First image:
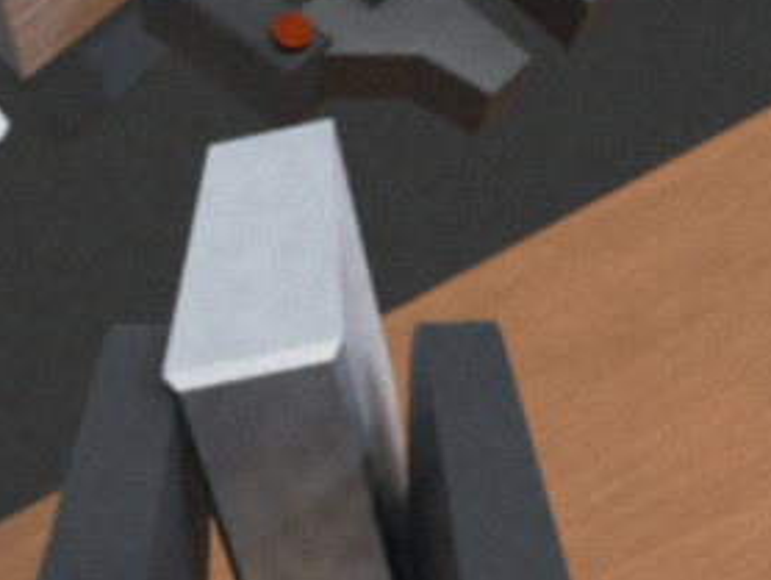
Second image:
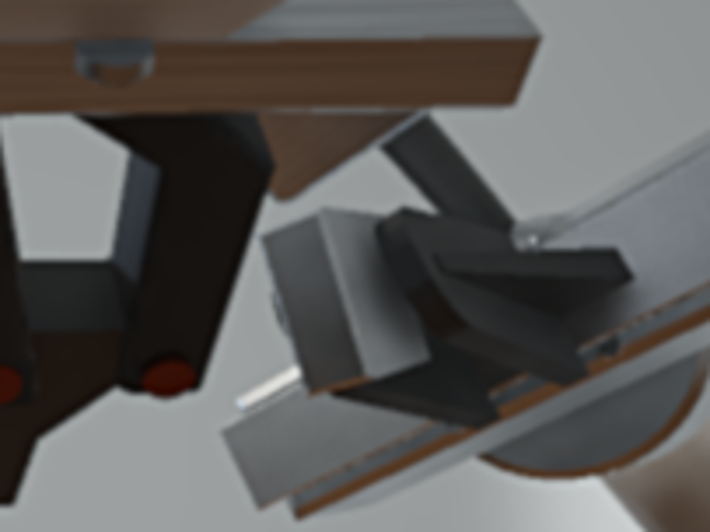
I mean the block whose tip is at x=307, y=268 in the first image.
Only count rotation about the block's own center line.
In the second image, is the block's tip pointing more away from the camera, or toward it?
Toward
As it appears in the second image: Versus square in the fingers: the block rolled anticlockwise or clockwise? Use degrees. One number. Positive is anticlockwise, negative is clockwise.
-13
